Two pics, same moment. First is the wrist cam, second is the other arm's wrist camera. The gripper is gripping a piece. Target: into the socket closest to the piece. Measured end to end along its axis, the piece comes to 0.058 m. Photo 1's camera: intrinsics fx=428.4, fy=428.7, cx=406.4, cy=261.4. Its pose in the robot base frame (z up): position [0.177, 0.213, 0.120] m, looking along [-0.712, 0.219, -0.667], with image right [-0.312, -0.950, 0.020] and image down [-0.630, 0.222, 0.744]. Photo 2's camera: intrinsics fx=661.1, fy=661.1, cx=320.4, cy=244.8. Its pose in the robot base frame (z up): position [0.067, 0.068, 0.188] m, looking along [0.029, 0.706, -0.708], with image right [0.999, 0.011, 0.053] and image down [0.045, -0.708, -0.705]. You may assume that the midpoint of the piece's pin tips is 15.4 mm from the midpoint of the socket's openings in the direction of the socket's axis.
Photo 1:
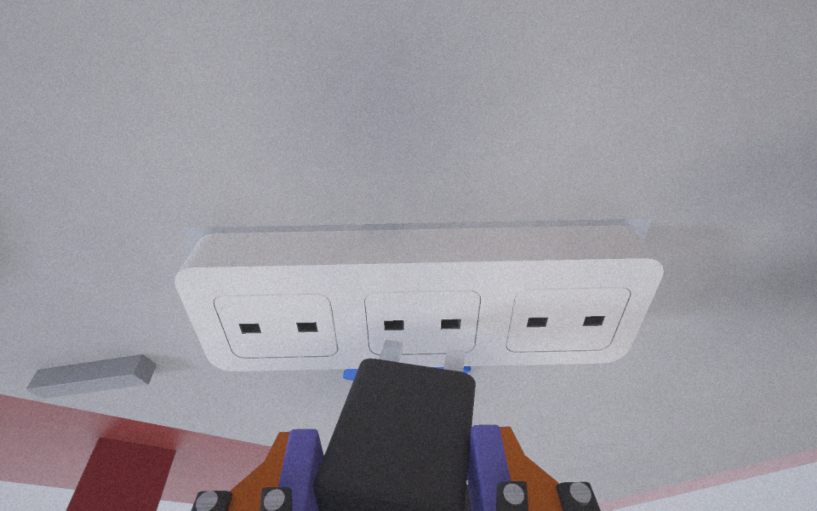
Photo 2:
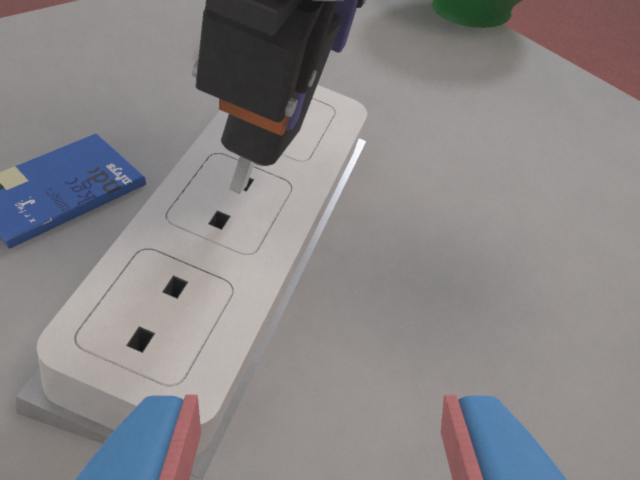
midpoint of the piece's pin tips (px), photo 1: (424, 348)
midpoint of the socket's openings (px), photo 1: (422, 324)
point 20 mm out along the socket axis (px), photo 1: (425, 366)
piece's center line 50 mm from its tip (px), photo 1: (392, 486)
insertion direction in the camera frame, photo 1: [-0.02, -0.60, 0.80]
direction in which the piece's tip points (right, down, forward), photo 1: [0.20, -0.55, 0.81]
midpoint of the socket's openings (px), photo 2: (232, 200)
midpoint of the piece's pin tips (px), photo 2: (248, 174)
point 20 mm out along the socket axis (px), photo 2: (239, 160)
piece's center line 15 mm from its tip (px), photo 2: (261, 138)
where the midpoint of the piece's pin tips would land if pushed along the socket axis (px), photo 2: (242, 205)
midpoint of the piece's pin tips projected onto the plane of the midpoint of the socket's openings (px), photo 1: (422, 317)
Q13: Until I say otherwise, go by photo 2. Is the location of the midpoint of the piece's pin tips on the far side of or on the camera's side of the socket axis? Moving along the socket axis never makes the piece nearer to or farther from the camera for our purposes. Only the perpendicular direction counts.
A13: camera's side
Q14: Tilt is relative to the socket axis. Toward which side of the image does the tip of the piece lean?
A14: Left
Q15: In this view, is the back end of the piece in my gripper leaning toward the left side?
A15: No
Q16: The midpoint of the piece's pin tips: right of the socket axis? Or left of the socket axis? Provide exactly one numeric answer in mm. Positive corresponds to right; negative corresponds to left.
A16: 3.9
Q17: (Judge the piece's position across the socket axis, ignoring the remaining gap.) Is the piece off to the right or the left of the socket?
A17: It's off to the right.
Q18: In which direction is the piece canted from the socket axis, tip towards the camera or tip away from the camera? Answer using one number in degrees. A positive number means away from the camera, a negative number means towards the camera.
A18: -11
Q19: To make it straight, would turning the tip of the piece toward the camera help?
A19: No
